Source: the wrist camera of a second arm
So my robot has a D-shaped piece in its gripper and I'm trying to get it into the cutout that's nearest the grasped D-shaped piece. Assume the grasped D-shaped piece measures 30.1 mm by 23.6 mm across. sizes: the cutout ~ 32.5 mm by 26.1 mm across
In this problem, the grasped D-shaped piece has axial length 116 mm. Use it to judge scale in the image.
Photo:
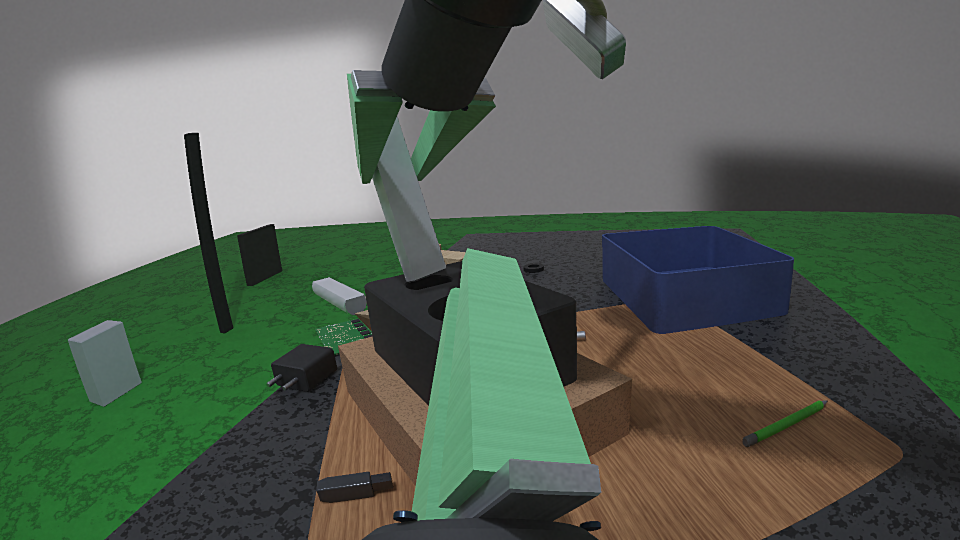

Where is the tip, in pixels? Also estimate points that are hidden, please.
(426, 275)
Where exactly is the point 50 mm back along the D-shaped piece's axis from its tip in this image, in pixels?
(404, 208)
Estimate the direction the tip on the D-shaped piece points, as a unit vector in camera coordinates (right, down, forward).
[0.30, 0.94, 0.15]
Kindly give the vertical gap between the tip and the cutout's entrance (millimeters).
4 mm
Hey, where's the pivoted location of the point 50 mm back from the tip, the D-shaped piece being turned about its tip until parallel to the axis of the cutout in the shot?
(419, 205)
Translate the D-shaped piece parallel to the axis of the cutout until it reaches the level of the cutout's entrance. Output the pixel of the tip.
(427, 280)
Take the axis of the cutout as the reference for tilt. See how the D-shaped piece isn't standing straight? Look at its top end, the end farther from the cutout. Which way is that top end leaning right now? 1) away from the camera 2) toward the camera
1
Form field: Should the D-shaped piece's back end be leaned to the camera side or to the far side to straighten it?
The back end should be leaned 8° to the camera side.
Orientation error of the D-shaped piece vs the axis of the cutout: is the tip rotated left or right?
Right
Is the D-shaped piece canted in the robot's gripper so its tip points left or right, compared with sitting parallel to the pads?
Right
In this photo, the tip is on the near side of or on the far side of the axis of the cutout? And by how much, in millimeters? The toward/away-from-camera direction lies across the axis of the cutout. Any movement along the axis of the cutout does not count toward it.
Hard to tell from this view: somewhere between 3 mm to the near side and 8 mm to the far side. A closer look or another angle would help.
